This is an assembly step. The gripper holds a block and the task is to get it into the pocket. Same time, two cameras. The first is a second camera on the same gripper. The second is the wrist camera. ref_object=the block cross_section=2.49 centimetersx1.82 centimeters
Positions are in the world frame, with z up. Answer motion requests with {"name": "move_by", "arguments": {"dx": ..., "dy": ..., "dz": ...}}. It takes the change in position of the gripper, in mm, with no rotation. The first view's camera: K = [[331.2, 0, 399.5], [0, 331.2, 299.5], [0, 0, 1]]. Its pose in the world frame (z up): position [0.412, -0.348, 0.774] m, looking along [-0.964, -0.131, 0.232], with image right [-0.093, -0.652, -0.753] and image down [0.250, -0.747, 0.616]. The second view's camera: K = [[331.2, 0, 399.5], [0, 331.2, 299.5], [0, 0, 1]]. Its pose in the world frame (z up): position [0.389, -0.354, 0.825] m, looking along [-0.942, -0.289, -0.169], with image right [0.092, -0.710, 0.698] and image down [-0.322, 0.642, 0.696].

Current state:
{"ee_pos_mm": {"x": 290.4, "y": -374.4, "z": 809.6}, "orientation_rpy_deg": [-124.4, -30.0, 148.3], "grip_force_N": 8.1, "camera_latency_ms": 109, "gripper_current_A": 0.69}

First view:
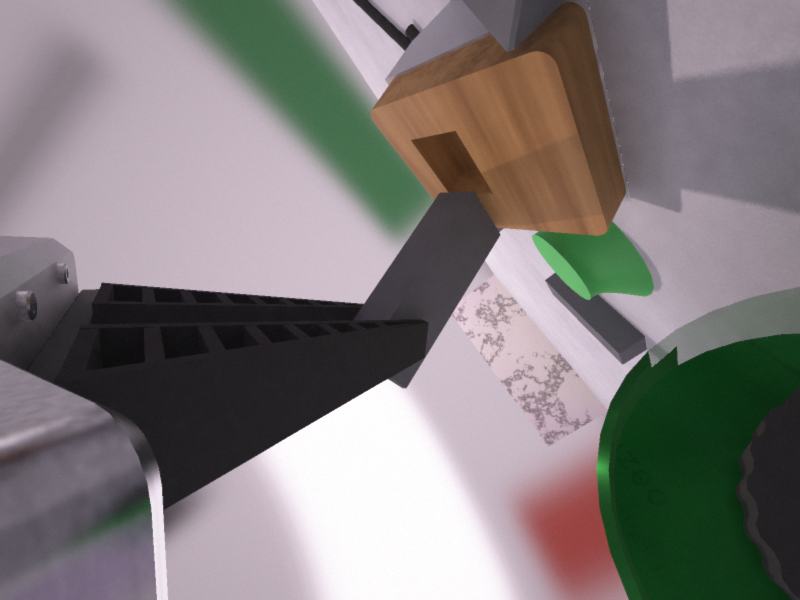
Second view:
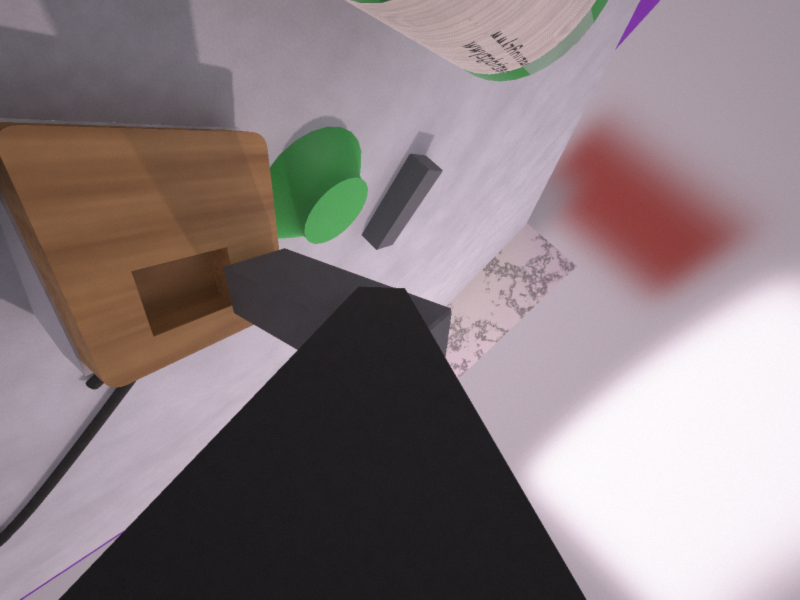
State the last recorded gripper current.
0.69 A
